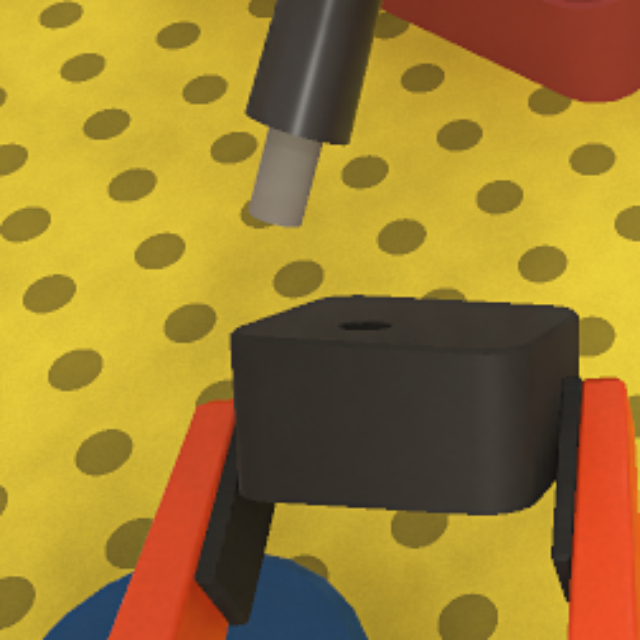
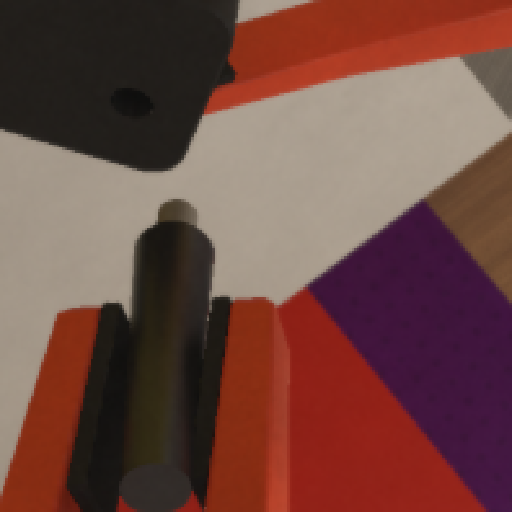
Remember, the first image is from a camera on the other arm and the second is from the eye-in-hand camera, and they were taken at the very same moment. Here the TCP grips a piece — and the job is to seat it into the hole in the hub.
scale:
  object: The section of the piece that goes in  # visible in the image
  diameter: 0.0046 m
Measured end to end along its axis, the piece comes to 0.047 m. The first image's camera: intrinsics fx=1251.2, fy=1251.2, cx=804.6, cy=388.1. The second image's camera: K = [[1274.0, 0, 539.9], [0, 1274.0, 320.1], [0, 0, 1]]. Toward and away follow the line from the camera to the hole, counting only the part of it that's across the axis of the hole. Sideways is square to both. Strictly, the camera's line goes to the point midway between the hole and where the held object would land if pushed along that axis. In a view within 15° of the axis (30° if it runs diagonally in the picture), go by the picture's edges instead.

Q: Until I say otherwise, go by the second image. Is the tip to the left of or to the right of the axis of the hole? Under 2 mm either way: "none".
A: Right
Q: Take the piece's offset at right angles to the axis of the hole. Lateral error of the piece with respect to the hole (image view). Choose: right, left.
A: Right
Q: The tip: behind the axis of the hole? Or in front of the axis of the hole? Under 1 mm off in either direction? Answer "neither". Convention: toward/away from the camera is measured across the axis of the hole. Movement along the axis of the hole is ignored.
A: Behind
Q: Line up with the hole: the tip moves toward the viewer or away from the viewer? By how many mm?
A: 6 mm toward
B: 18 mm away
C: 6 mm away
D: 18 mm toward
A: A
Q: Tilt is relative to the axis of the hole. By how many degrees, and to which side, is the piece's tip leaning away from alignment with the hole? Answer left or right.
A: 2 degrees, left
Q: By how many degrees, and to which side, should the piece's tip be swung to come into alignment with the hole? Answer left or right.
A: 2 degrees, right
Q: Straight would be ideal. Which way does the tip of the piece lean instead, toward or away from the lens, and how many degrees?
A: Away from the lens, 17°
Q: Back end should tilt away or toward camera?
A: away
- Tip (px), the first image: (274, 219)
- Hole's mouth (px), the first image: (365, 325)
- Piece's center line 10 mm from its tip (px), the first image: (302, 112)
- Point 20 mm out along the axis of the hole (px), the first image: (357, 118)
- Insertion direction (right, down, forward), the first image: [-0.04, 0.97, 0.23]
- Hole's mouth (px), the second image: (131, 104)
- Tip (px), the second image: (177, 214)
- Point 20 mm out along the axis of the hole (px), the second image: (105, 229)
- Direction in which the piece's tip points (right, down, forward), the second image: [-0.18, -0.59, 0.79]
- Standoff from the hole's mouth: 11 mm
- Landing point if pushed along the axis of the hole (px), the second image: (188, 149)
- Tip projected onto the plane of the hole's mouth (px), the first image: (281, 338)
